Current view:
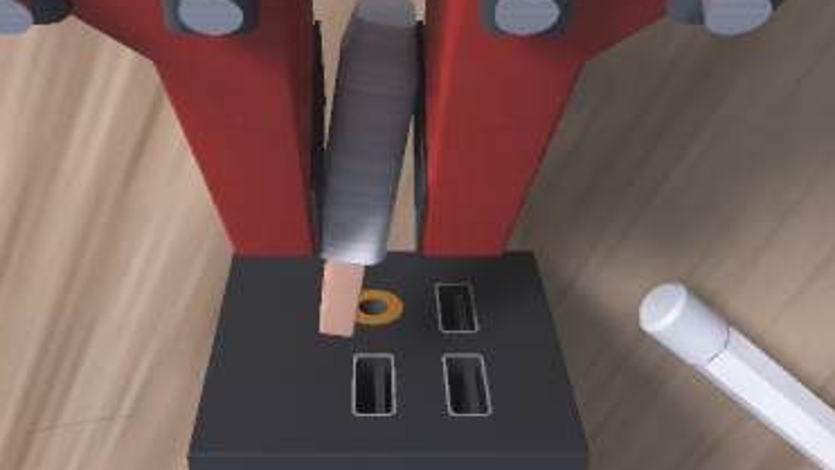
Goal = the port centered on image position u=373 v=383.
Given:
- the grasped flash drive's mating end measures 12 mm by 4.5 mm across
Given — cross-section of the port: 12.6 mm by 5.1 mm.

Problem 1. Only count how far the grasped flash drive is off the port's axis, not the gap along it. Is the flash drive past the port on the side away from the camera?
Yes
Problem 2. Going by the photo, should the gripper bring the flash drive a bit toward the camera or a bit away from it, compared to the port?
A bit toward the camera, 2 mm.
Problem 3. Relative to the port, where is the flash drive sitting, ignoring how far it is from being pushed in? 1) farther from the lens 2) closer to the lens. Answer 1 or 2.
1
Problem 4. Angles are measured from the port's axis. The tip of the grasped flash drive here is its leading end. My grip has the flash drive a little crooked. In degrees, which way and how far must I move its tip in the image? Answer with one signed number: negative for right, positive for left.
-9°
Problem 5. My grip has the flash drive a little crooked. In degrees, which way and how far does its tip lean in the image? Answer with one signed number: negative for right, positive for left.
9°
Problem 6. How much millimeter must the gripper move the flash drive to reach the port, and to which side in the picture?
5 mm to the right
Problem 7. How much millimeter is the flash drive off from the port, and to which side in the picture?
5 mm to the left
